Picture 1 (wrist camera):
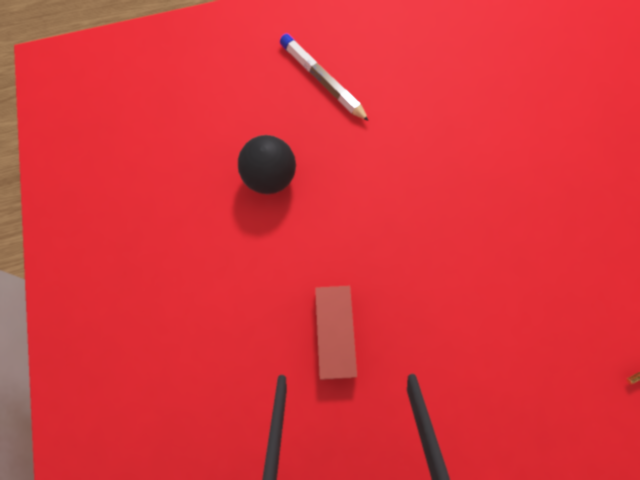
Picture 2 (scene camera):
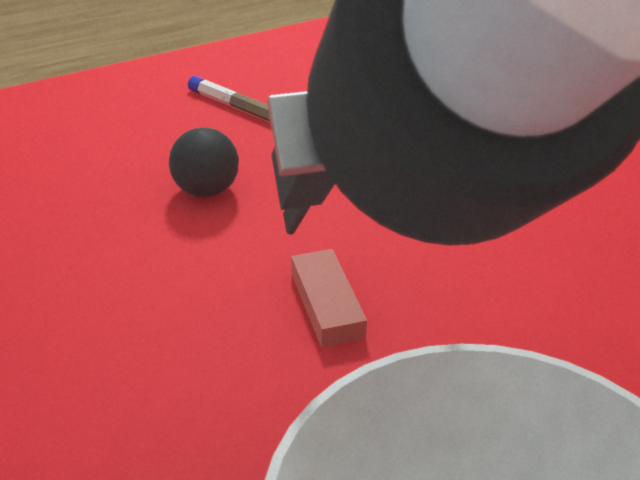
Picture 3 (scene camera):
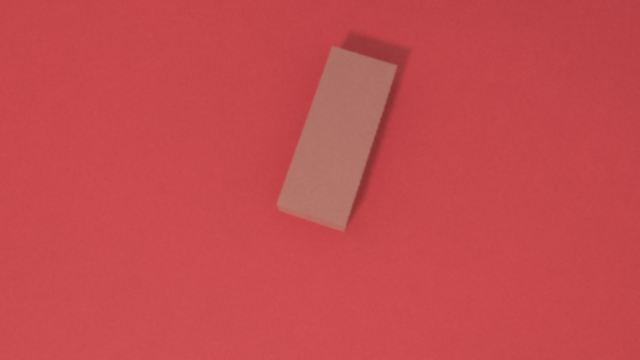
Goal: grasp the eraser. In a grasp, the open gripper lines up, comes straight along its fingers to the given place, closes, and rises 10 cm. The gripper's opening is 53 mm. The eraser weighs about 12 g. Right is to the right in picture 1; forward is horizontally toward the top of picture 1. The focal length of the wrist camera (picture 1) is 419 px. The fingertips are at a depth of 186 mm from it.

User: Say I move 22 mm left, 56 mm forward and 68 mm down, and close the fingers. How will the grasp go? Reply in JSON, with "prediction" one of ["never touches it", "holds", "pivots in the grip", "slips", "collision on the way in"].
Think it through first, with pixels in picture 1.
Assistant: Open fingertips: (263, 292) and (345, 292)
Their height above the table: 12 mm
Way in: a finger hits the eraser at (349, 300).
Answer: {"prediction": "collision on the way in"}

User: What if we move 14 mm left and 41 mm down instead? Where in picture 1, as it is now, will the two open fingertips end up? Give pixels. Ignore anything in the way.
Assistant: (266, 384) and (365, 383)
